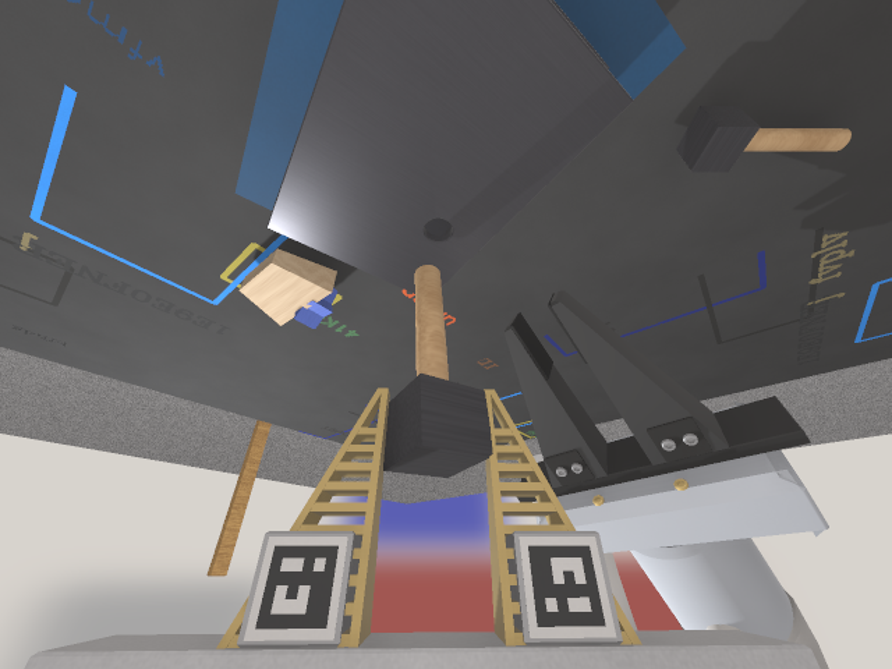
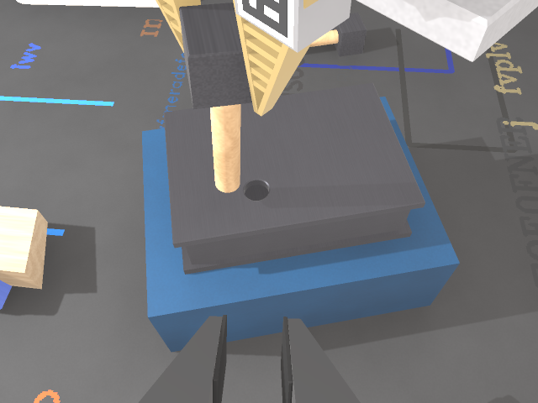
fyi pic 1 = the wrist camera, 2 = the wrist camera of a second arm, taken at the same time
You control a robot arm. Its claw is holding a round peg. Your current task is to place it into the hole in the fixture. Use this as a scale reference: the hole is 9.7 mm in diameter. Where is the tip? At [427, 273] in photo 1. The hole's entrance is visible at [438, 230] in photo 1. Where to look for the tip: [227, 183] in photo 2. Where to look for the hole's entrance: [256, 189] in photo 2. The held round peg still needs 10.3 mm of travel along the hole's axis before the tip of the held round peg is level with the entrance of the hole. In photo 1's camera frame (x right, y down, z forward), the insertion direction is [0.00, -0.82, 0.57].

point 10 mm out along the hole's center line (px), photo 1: [438, 250]
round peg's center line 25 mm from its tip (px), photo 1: [430, 328]
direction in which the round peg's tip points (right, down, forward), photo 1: [-0.07, -0.79, 0.61]
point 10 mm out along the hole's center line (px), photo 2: [255, 173]
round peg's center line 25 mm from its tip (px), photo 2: [226, 137]
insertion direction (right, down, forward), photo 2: [0.02, 0.56, 0.83]
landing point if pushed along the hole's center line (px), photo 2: [230, 199]
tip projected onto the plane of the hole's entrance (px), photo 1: [428, 253]

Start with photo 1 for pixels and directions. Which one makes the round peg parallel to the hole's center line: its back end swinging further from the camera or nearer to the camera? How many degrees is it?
3.0° further

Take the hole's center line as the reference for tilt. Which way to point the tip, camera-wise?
Toward the camera.

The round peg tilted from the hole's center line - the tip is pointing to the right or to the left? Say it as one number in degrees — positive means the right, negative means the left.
-3.5

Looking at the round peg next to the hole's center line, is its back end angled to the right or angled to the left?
right

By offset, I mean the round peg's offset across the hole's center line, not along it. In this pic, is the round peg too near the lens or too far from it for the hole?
Too far

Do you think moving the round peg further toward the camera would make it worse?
No

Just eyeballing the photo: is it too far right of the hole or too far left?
It's too far left.

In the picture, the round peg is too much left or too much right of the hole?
Too much left

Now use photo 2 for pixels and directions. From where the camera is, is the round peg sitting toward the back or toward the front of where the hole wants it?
front

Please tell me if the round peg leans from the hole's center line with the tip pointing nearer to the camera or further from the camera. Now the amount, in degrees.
1.1° further

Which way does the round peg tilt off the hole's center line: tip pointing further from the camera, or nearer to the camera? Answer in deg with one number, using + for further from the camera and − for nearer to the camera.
1.1
